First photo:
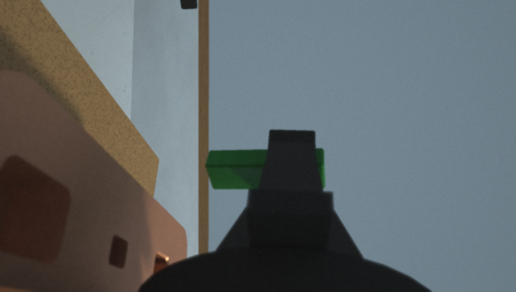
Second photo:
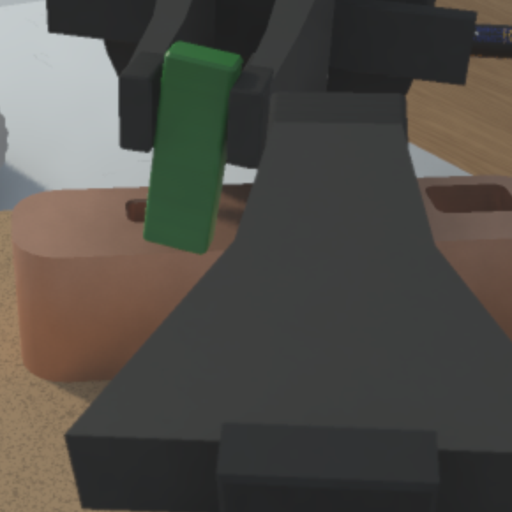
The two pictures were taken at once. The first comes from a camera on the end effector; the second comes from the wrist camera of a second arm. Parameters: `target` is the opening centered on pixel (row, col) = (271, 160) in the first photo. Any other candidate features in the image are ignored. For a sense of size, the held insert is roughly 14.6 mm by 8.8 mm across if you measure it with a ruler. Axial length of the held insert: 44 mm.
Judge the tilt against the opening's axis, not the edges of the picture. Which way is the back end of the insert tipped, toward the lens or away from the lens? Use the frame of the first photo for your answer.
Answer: Toward the lens
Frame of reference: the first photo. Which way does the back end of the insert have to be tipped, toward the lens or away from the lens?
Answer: Away from the lens
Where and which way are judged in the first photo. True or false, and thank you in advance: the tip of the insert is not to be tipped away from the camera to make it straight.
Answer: True
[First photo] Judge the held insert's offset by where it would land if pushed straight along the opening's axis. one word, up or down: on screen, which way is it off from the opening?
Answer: up
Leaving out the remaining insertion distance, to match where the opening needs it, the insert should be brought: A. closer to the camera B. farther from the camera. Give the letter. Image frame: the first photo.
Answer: A
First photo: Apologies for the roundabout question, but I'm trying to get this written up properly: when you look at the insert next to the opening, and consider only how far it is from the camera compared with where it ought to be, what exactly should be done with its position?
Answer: Move it closer to the camera
